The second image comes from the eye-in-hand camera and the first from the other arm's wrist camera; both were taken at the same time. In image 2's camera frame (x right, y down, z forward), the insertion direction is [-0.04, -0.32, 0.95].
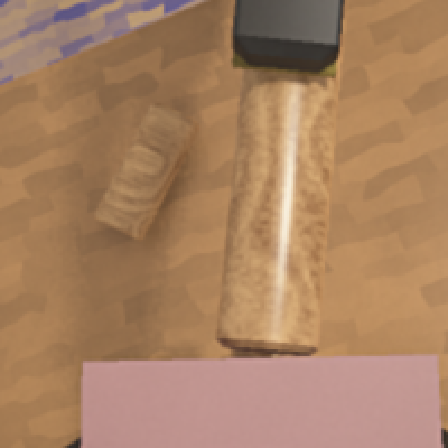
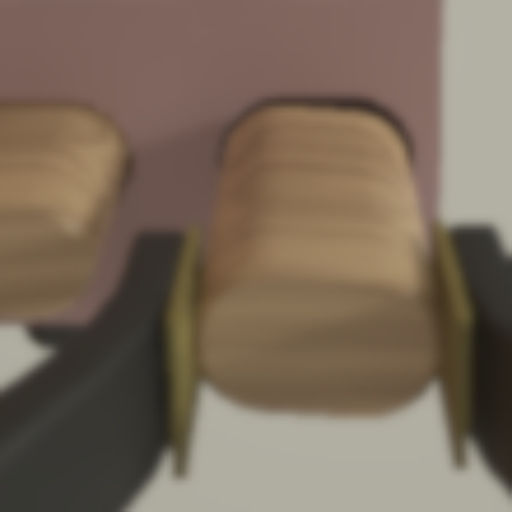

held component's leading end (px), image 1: (268, 351)
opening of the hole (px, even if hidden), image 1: (269, 360)
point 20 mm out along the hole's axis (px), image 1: (267, 251)
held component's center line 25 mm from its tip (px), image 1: (280, 217)
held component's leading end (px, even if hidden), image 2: (315, 162)
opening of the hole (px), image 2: (316, 157)
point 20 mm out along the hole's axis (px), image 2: (316, 213)
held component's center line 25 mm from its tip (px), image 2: (316, 217)
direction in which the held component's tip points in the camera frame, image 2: [-0.04, -0.22, 0.97]
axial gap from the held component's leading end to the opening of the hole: 2 mm
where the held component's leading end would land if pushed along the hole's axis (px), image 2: (315, 158)
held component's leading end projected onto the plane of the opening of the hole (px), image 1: (268, 360)

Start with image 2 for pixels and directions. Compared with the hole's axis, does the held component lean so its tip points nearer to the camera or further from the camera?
further

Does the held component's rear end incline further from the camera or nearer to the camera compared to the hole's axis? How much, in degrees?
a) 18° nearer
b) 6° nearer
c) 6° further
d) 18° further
b

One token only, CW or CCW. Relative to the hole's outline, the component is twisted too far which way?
CW

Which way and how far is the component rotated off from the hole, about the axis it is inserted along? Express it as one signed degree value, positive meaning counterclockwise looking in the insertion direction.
-6°

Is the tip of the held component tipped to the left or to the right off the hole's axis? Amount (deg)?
0°

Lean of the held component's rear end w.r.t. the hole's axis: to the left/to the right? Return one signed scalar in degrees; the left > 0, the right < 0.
0

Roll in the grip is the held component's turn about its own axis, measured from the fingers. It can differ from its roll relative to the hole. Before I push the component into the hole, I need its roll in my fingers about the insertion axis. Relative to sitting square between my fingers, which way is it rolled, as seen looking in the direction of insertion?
Clockwise

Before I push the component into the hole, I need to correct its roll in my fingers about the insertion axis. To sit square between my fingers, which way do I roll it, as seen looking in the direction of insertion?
Counterclockwise

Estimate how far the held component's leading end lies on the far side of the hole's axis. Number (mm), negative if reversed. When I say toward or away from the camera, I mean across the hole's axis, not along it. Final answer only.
0

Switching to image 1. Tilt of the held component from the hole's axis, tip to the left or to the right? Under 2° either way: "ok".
left

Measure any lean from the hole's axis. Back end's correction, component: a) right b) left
b
